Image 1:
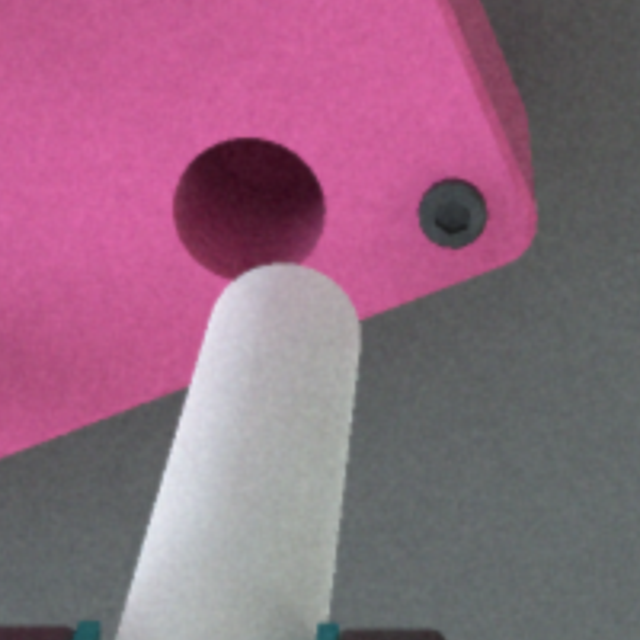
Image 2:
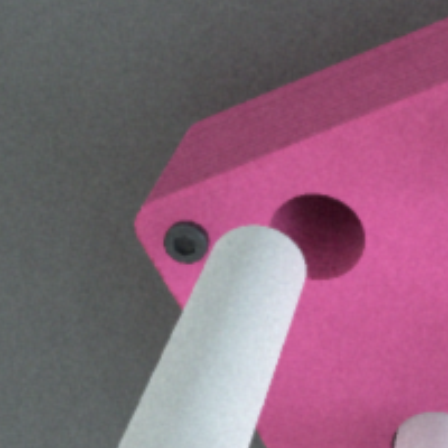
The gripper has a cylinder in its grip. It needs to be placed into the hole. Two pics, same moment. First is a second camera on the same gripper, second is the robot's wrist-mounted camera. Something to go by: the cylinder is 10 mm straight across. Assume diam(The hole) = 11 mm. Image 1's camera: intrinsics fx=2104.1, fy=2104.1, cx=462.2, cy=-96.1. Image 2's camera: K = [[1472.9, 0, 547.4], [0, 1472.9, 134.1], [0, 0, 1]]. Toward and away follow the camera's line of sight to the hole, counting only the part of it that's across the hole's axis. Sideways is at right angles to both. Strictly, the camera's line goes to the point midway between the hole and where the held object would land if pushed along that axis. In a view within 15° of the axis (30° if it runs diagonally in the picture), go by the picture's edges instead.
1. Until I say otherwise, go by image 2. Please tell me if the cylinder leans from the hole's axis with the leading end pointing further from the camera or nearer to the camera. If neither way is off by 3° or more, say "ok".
ok
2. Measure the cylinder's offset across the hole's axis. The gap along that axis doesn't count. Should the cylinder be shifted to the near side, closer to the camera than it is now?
No
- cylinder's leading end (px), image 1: [284, 335]
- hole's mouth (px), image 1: [249, 210]
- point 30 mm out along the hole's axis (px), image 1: [197, 390]
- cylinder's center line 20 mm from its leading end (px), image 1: [255, 478]
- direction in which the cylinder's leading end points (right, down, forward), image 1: [0.00, -0.21, 0.98]
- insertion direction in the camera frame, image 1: [0.00, -0.21, 0.98]
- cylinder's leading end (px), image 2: [257, 268]
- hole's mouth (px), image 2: [316, 237]
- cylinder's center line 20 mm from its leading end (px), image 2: [214, 374]
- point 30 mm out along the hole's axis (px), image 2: [266, 385]
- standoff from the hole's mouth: 13.7 mm
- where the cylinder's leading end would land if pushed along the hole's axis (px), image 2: [281, 209]
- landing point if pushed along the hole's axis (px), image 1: [300, 258]
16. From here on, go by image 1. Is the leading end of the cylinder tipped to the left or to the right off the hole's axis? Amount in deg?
0°
